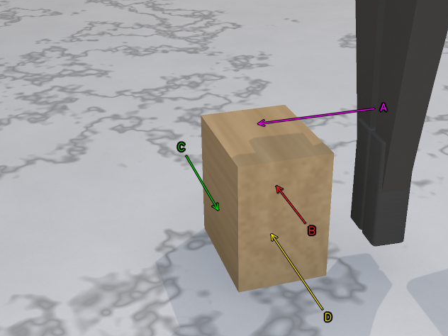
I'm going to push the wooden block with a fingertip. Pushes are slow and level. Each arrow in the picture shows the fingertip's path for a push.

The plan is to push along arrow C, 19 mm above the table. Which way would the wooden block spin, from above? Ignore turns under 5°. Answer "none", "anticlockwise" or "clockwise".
anticlockwise
